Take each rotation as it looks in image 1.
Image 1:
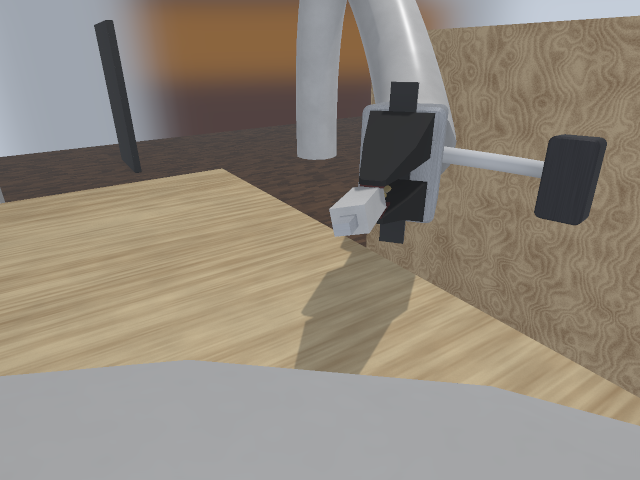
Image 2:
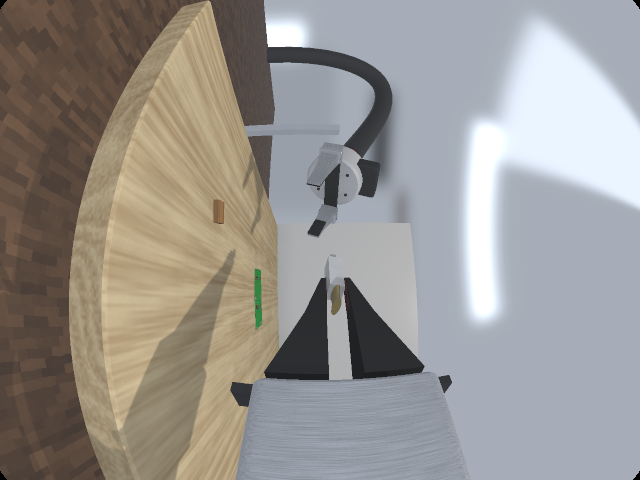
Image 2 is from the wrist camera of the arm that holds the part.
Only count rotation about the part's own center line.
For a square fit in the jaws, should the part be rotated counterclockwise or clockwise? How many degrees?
Clockwise, 14°
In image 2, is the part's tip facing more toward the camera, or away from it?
Away
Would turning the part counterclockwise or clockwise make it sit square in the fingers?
Clockwise
